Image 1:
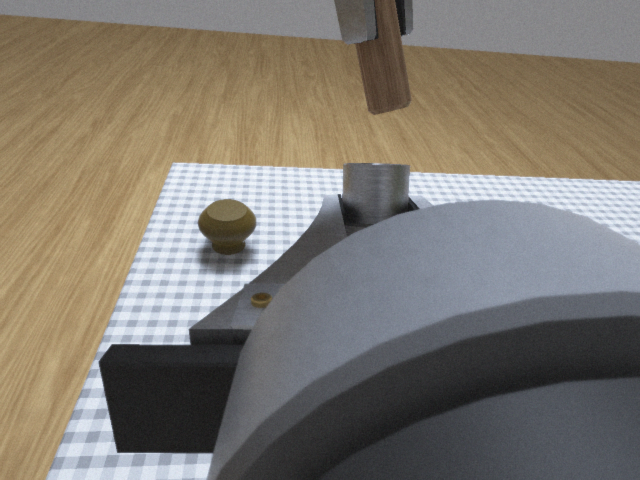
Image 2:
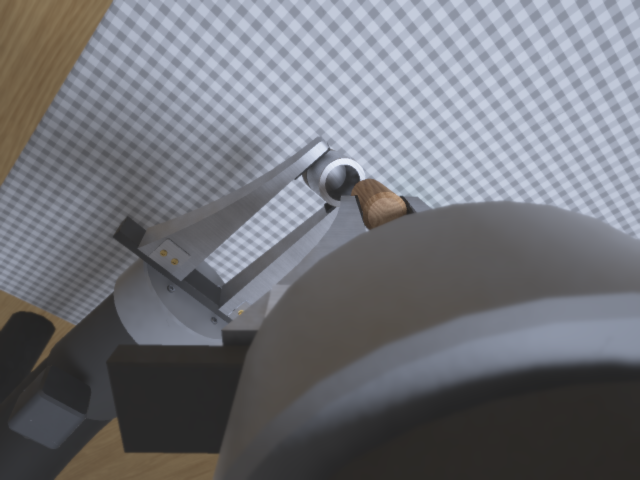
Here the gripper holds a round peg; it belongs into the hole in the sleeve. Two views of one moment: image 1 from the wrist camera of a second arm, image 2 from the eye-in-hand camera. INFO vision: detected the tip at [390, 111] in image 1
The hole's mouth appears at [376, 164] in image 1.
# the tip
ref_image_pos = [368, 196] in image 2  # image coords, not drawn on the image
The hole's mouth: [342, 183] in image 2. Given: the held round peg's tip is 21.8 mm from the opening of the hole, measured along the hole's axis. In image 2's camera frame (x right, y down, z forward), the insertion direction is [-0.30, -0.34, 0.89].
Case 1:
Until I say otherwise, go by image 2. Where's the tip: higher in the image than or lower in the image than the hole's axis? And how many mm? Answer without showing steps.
2 mm lower
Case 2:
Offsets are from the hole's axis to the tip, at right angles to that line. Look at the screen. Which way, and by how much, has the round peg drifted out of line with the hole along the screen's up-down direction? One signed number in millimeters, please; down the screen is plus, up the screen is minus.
+2 mm
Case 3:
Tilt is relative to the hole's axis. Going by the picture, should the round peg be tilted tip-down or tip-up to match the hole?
tip-up
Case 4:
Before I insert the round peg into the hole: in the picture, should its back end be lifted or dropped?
Dropped
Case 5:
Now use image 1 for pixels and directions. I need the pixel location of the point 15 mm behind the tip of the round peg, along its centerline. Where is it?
[383, 72]
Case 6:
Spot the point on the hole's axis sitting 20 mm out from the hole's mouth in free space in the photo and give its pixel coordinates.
[378, 114]
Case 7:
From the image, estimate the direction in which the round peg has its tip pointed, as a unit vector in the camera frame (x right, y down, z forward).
[0.23, 0.94, 0.26]
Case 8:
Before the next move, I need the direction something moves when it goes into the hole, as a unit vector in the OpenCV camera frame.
[-0.03, 0.99, 0.14]
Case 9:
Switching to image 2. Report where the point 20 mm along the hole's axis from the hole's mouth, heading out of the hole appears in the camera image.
[356, 192]
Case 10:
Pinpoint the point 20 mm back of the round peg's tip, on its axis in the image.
[374, 203]
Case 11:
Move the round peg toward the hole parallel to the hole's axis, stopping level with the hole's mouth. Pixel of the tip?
[352, 186]
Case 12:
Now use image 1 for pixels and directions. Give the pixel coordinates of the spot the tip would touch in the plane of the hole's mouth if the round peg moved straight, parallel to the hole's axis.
[388, 165]
